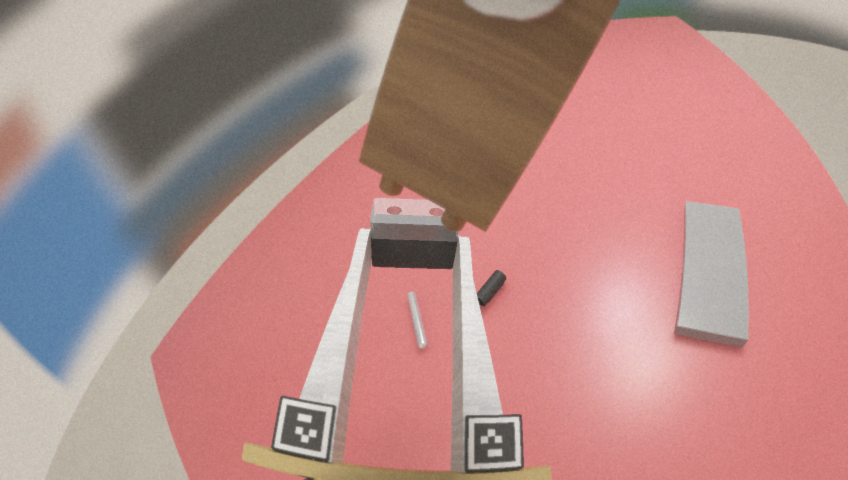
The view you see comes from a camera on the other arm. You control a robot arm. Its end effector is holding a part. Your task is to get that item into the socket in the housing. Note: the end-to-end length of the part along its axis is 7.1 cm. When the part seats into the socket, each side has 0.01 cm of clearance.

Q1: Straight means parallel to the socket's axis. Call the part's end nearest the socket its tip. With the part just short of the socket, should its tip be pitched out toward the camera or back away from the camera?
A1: Out toward the camera
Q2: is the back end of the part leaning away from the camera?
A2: no
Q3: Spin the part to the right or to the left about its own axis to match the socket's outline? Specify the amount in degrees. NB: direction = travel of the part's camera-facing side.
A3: 24 degrees right
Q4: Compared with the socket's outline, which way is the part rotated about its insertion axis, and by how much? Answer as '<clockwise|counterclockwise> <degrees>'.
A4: clockwise 24
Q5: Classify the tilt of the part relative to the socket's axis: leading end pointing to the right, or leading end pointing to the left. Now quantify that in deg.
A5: 15 degrees left
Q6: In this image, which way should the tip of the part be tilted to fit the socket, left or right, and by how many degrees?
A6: Right, 15 degrees
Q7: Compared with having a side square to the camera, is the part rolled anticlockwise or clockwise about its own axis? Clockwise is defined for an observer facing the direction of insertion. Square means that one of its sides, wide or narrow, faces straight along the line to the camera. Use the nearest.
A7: Clockwise
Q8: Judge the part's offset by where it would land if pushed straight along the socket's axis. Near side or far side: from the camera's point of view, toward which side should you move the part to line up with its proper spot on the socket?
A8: Far side
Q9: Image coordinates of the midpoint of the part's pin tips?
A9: [420, 206]
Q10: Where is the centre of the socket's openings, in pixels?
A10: [415, 211]
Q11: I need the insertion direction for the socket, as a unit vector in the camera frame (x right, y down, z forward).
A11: [-0.07, 0.78, 0.62]
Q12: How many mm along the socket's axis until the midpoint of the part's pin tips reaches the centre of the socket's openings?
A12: 29.4 mm
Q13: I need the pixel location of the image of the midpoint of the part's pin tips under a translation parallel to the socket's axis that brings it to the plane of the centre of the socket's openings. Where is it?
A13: [413, 289]
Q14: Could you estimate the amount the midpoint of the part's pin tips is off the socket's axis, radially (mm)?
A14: 41.8
